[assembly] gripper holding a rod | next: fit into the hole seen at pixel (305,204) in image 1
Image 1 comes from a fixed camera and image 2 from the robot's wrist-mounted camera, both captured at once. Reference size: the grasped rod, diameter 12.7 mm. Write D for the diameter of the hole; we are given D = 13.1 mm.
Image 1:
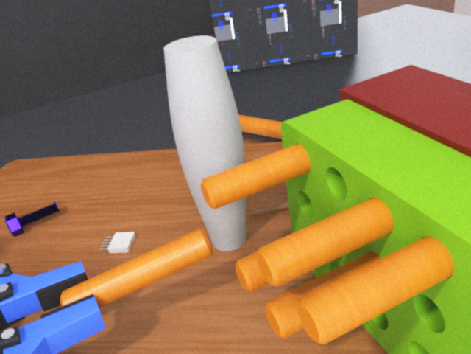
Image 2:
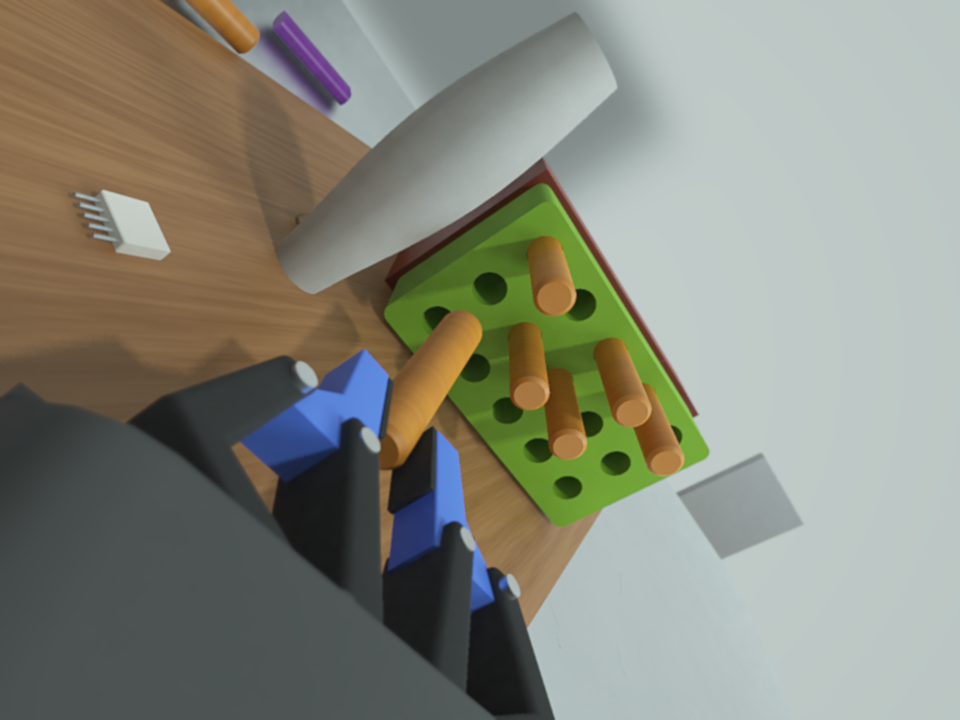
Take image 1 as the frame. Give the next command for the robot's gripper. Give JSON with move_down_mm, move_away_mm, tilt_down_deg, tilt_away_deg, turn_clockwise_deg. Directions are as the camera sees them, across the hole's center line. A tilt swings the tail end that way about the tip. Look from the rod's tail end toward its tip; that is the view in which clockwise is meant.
{"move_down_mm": 1.9, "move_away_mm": -8.1, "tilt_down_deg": -2, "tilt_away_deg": -12, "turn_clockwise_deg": 0}
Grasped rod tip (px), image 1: x=208, y=240
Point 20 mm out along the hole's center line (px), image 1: x=265, y=221
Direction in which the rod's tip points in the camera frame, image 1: [0.91, -0.41, 0.09]
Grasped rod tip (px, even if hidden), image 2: x=462, y=328
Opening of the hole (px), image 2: x=489, y=288
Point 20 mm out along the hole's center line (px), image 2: x=488, y=309
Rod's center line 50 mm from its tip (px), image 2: x=402, y=411
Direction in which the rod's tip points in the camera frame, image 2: [0.25, -0.42, 0.87]
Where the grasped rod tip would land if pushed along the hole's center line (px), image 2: x=469, y=278
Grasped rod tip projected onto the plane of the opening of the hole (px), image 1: x=297, y=203
